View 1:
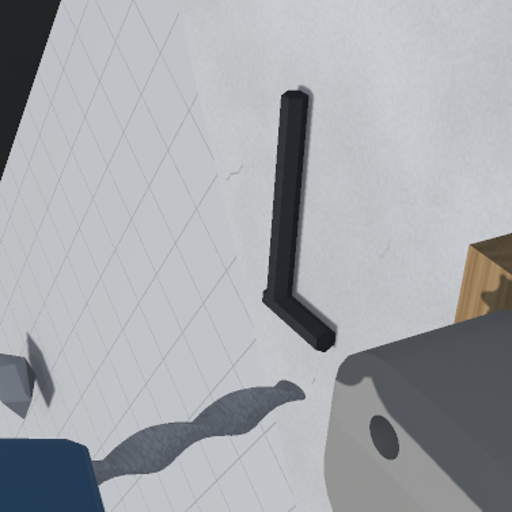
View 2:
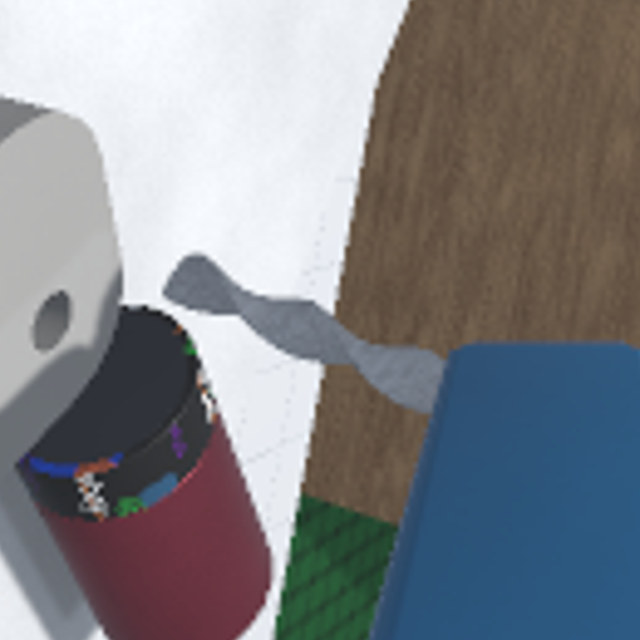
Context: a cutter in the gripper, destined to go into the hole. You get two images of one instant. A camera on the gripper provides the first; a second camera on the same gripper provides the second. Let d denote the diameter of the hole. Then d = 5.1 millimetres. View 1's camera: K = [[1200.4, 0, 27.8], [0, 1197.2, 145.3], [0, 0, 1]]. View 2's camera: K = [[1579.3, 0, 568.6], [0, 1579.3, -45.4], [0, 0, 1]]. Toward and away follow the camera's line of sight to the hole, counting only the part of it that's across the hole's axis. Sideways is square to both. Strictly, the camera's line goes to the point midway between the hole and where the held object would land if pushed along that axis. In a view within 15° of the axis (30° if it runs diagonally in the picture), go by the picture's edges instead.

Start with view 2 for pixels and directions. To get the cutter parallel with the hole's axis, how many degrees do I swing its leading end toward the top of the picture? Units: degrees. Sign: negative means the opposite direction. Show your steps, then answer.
Leading end at (179, 274)
20 mm back along its center line: (363, 355)
If it were straight, that would be at (380, 333)
The difference has a component of 25.7 px toward the bottom of the picture
At about 12.41 px/mm, that's 25.7 / 12.41 = 2.1 mm
Its tail end leans asin(2.1 / 20) = 6° that way, so its leading end points toward the top of the picture
Final answer: -6
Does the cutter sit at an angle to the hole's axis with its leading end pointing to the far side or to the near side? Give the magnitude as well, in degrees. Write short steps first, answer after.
If it were straight, the cutter would be seen about 60° from end-on
It's seen about 55° from end-on
Its tail end leans 60 - 55 = 5° to the near side, so its leading end points to the far side
Final answer: 5° to the far side
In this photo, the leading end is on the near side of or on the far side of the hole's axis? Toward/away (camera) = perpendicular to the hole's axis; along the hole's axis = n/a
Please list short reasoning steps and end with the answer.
View 2: leading end at (179, 274), hole at (52, 321)
View 1: leading end at (291, 390), hole at (384, 437)
Let g be the gap along the axis, d the offset away from view 2's camera, and s the offset downward in view 2
s ≈ -6.7 mm
In view 2 it looks 8.7 mm out along the axis: 0.84 g + 0.55 d + 0.02 s = 8.7
In view 1 it looks -8.2 mm across the axis (down is positive): -0.99 d + 0.13 s = -8.2
Solving: g = 5.7 mm, d = 7.4 mm
Final answer: far side
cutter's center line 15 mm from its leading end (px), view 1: (188, 434)
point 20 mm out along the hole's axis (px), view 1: (230, 488)
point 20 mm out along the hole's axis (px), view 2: (257, 385)
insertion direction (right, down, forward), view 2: [-0.93, -0.18, 0.33]
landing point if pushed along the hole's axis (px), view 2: (125, 259)
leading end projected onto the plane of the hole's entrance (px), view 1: (332, 377)
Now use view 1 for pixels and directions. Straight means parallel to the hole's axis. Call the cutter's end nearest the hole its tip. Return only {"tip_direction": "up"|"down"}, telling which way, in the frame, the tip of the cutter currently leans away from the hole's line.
{"tip_direction": "up"}
